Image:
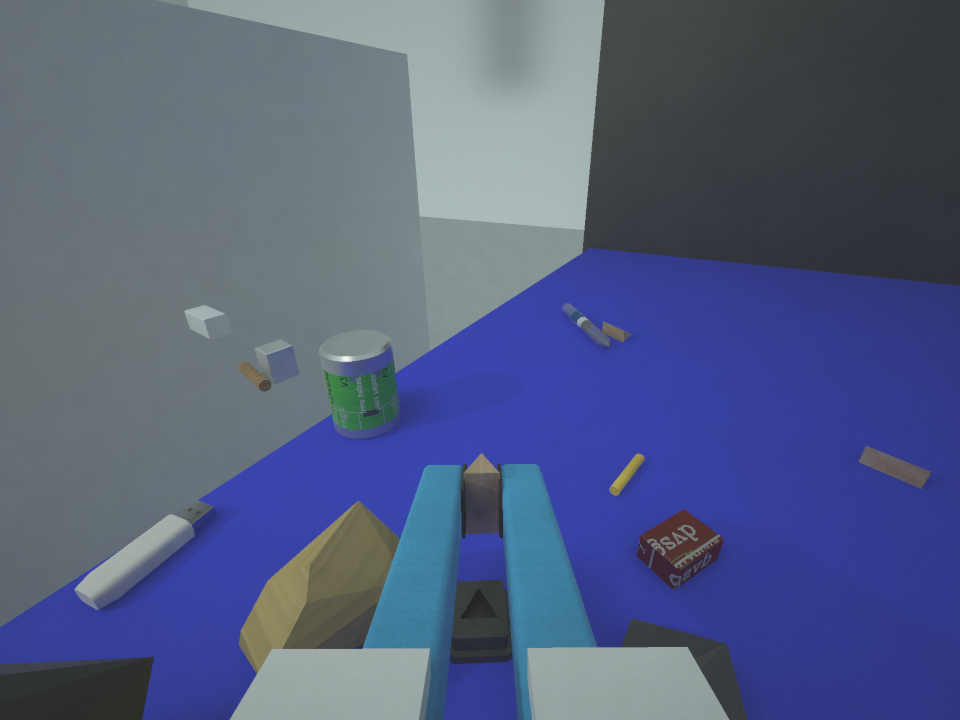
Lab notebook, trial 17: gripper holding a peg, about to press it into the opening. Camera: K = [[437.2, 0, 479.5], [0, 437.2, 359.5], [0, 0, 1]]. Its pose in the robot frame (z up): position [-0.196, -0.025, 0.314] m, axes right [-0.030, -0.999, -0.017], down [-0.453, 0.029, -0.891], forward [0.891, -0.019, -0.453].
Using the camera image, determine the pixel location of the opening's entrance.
(479, 607)
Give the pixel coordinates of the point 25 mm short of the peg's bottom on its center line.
(481, 467)
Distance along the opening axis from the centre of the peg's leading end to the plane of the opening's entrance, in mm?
34 mm
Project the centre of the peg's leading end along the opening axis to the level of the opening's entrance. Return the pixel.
(484, 593)
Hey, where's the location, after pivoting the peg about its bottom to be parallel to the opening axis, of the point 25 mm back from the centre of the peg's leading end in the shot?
(481, 467)
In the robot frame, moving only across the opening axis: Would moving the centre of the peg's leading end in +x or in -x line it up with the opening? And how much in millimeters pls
-x, 5 mm
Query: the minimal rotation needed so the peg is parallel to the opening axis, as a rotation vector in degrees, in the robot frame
[0, 0, 0]
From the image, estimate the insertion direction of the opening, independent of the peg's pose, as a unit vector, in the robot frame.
[0.00, 0.00, -1.00]
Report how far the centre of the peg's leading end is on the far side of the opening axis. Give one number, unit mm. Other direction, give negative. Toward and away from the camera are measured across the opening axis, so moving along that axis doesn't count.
5
